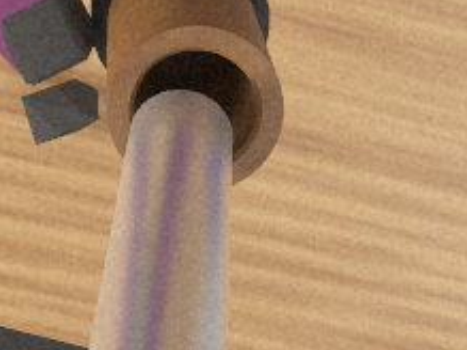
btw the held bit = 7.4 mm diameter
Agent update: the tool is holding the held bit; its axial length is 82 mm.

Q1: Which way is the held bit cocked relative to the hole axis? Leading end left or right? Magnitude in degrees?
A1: 6° right

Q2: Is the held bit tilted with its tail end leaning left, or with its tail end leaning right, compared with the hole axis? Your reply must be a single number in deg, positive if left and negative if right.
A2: 6

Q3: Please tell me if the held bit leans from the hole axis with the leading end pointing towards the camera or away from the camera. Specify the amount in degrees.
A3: 4° towards

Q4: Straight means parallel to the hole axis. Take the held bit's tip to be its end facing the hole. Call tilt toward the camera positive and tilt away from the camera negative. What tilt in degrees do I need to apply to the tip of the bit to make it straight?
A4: -4°

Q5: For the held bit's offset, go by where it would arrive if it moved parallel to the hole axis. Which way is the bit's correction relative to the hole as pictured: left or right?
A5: Right

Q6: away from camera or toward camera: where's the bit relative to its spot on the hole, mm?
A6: away from camera, 1 mm

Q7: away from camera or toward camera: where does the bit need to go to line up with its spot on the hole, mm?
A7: toward camera, 1 mm
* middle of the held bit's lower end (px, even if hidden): (181, 132)
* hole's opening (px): (195, 111)
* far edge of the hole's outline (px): (204, 168)
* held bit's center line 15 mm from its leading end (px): (170, 239)
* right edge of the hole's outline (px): (257, 101)
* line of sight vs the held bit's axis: 26°
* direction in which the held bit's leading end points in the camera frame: [0.10, -0.29, 0.95]

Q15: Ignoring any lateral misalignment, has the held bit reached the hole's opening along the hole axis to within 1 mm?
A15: yes
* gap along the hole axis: 1 mm
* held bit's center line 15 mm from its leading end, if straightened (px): (193, 221)
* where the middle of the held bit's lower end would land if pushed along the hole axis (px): (181, 128)
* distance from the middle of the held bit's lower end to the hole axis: 2 mm
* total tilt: 7°
